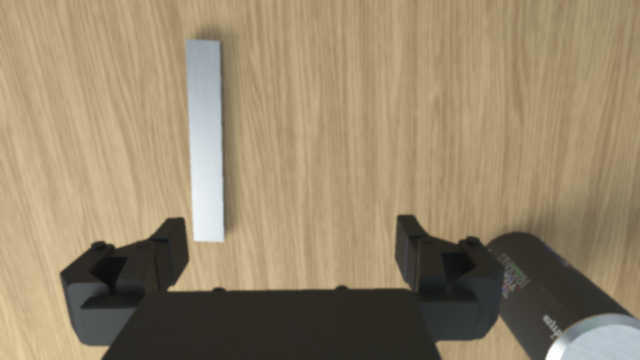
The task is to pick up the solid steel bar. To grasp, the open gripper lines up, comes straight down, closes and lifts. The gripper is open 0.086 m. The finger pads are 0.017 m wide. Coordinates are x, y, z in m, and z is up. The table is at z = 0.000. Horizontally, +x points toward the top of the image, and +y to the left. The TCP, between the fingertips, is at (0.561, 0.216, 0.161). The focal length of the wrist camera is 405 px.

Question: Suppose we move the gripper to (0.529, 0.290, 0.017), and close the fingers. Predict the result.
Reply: The fingers miss it, and close on air.

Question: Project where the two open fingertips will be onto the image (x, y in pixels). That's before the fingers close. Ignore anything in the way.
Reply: (151, 196) and (262, 195)

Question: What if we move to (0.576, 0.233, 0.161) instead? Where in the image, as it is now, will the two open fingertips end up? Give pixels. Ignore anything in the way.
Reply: (141, 206) and (355, 204)

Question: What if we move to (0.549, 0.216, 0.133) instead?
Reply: (207, 236) and (383, 234)

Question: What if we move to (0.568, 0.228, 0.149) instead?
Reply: (166, 214) and (363, 211)

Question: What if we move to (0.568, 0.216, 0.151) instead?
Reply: (193, 214) and (391, 212)

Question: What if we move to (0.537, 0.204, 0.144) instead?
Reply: (230, 269) and (411, 267)

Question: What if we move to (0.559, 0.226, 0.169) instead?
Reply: (156, 252) and (372, 249)

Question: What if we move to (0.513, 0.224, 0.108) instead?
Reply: (209, 275) and (359, 273)

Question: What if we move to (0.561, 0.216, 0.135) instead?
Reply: (204, 215) and (384, 213)
